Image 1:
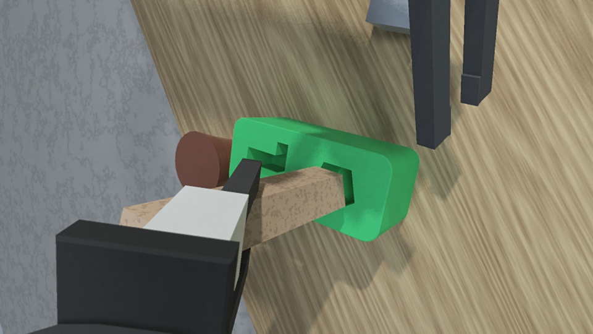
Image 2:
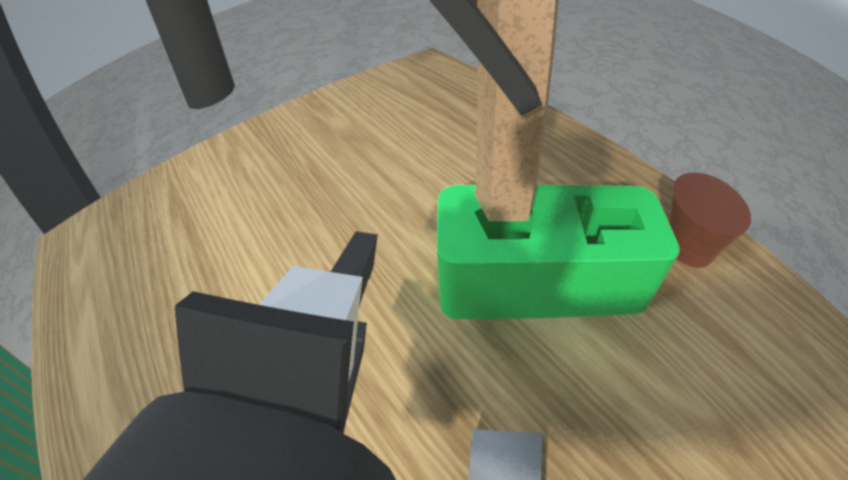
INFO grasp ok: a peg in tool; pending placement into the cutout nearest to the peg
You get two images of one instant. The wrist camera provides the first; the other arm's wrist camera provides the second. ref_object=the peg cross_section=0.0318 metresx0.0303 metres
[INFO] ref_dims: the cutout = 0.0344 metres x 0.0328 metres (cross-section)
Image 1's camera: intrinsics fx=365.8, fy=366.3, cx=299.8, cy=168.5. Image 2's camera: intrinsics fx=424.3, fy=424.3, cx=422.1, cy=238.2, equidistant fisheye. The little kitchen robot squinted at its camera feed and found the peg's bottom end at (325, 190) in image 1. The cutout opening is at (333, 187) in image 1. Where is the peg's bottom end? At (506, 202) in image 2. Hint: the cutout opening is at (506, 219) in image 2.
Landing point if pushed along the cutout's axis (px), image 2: (504, 219)
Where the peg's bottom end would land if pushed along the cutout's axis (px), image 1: (334, 187)
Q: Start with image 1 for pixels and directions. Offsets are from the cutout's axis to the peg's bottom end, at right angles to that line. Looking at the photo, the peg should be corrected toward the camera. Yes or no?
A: No
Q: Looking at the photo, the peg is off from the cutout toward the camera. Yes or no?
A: Yes
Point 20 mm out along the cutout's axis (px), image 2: (509, 191)
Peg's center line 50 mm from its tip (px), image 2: (513, 119)
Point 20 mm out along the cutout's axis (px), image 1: (317, 192)
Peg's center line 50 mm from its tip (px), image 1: (275, 206)
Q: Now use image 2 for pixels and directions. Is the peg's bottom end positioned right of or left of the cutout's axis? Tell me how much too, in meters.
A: Left, 0.0010 m
